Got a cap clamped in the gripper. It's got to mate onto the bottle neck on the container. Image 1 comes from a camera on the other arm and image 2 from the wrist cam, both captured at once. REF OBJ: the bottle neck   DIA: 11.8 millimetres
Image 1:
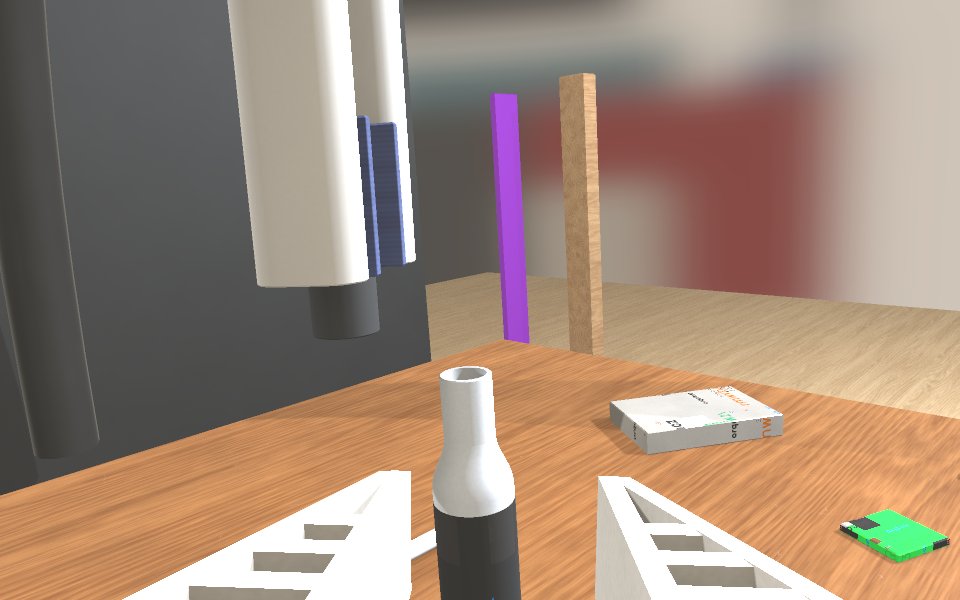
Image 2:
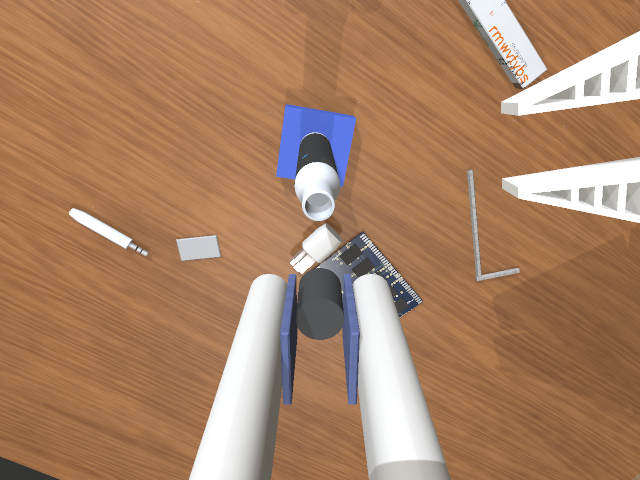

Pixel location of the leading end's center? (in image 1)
(346, 332)

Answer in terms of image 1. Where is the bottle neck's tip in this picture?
(465, 373)

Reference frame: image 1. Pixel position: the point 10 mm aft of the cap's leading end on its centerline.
(342, 289)

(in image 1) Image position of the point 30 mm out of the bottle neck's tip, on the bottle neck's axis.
(455, 239)

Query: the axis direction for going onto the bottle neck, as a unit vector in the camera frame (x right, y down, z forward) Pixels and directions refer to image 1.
[0.06, 0.98, 0.18]

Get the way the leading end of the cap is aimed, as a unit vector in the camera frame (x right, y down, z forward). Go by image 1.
[0.05, 0.98, 0.17]

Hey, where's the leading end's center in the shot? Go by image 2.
(319, 286)

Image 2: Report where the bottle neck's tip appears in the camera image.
(318, 206)

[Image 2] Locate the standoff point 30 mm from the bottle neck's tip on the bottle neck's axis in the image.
(320, 237)

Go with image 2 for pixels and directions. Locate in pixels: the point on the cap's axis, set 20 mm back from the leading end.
(319, 316)

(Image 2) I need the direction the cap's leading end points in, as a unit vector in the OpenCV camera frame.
[0.00, -0.37, 0.93]

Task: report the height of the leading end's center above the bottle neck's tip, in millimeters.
9.9 mm

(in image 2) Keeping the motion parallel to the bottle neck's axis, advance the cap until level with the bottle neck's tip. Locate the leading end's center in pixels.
(319, 274)

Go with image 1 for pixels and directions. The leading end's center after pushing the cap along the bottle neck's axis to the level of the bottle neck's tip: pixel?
(350, 374)

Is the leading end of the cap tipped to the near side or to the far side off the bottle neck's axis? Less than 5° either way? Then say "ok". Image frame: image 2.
ok

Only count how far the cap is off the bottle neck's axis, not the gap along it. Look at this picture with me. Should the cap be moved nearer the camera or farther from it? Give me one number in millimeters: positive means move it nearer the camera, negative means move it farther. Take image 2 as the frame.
+27.2 mm
